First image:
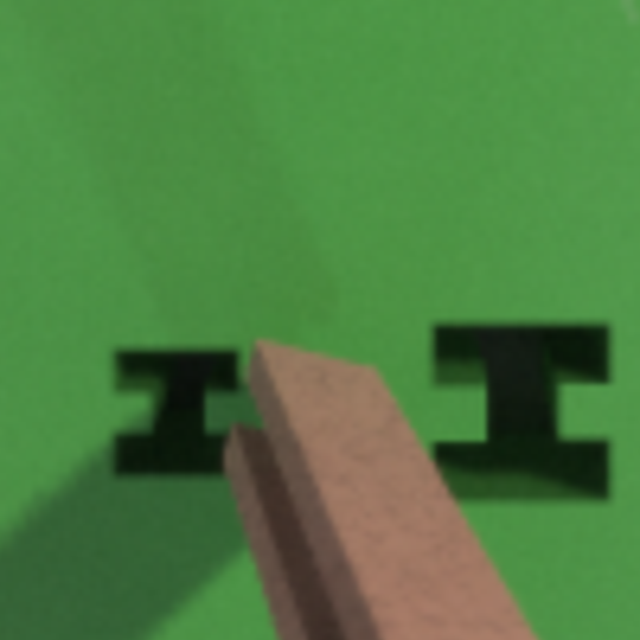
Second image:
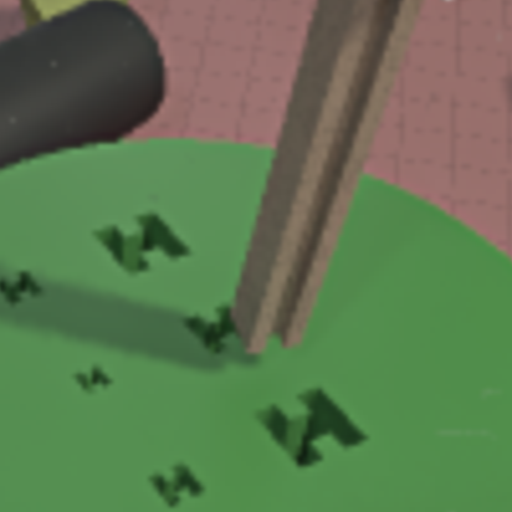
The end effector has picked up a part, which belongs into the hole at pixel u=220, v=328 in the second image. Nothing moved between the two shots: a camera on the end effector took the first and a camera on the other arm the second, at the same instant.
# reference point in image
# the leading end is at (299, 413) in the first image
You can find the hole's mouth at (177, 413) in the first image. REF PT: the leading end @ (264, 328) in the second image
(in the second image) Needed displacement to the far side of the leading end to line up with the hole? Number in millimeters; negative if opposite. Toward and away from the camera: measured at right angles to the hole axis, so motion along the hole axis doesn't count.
5
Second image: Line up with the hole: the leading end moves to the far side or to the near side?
far side
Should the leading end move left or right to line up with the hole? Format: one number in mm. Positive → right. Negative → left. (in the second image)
-6
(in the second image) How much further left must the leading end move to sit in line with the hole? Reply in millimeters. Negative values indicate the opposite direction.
6
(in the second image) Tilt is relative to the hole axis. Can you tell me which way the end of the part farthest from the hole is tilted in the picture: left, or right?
Right
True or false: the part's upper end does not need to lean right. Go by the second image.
true
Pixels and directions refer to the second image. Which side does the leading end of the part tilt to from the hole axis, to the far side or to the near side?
far side
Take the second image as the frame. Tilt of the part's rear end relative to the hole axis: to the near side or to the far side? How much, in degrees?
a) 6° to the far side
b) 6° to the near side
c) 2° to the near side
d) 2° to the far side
b
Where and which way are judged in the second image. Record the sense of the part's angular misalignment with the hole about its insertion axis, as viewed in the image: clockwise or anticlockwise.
clockwise
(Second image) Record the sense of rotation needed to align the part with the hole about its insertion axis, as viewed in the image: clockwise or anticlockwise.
anticlockwise
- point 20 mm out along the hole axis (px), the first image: (153, 481)
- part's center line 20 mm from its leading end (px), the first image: (334, 493)
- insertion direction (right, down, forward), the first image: [-0.02, -0.03, 1.00]
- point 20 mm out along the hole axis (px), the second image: (241, 212)
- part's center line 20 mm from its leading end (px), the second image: (299, 219)
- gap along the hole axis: 6 mm
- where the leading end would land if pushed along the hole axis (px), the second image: (257, 359)
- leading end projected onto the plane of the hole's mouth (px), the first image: (301, 396)
